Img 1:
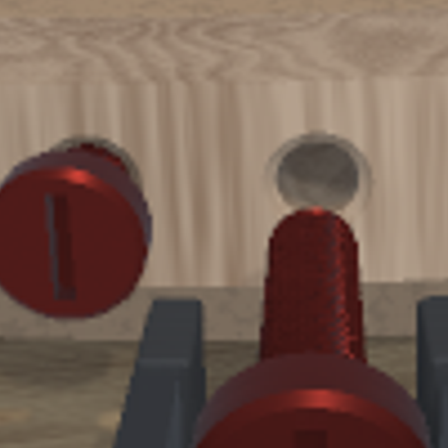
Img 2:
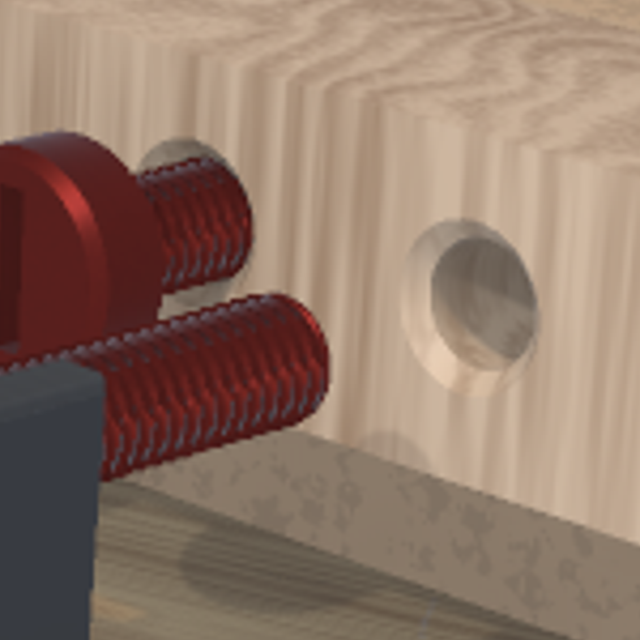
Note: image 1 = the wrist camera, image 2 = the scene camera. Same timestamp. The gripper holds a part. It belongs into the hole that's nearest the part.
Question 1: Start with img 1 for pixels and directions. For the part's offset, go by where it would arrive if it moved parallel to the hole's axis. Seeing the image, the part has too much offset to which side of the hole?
The left
